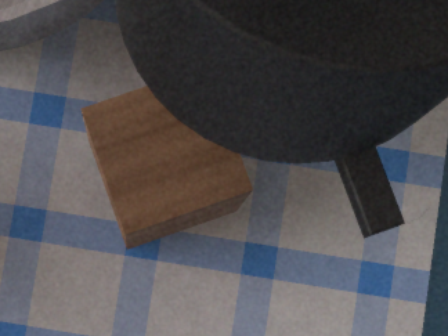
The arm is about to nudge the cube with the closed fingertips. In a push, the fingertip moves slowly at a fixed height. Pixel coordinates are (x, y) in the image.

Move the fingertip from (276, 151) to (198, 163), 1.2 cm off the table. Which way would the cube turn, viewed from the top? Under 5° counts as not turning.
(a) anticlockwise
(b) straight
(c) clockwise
b
